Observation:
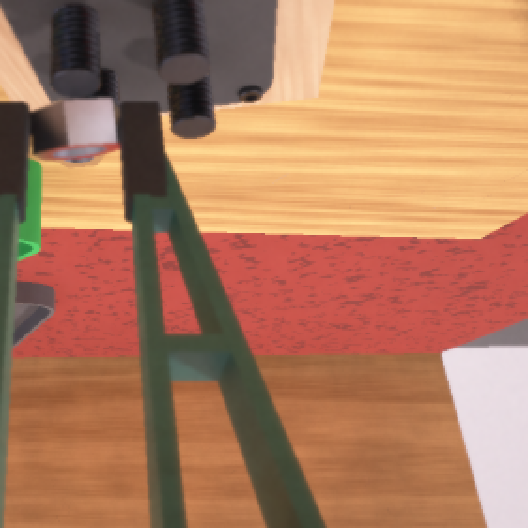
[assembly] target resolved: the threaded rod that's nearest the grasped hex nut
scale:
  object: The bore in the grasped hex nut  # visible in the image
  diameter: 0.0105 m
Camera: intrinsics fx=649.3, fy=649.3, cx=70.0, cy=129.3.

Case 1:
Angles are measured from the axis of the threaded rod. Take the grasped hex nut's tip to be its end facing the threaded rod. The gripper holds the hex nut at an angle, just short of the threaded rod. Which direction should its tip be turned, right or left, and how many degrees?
Right, 6.4 degrees

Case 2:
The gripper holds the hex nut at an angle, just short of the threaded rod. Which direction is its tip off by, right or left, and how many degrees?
Left, 6.4 degrees

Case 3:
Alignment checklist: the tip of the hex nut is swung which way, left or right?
left

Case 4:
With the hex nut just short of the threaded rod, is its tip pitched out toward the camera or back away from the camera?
Out toward the camera

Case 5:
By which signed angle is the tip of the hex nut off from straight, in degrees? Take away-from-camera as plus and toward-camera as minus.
-18.0°

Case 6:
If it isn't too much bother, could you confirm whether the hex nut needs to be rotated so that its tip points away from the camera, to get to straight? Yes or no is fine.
Yes

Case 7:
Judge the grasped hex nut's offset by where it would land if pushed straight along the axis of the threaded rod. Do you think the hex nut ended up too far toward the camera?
No
